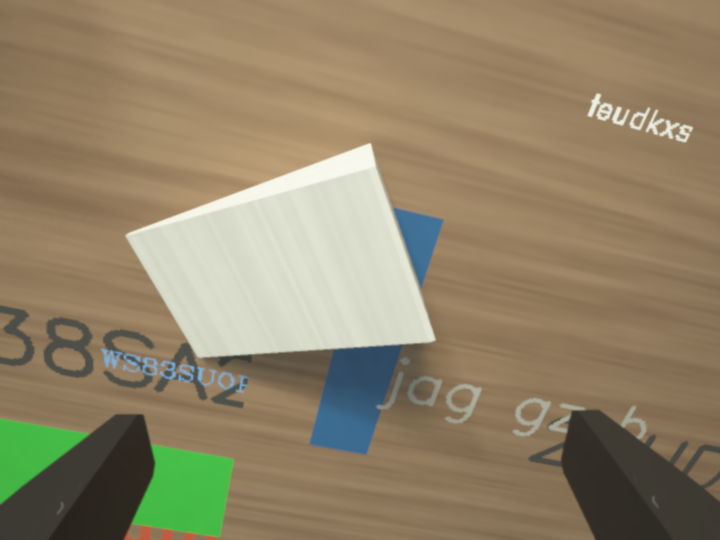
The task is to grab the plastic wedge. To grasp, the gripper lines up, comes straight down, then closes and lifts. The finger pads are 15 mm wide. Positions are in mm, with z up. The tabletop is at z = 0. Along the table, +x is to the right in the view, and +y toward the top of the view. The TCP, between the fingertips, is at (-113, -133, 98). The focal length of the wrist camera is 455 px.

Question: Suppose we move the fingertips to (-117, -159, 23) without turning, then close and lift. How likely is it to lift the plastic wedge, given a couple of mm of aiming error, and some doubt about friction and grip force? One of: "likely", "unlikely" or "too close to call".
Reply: unlikely

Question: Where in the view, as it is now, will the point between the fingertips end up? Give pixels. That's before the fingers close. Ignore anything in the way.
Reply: (345, 341)
